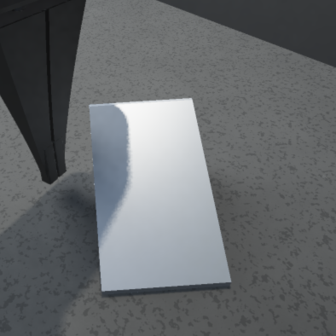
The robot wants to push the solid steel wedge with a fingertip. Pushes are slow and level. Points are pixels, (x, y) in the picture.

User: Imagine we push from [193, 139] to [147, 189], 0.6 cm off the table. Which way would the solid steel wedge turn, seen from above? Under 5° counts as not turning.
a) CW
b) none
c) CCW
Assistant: b
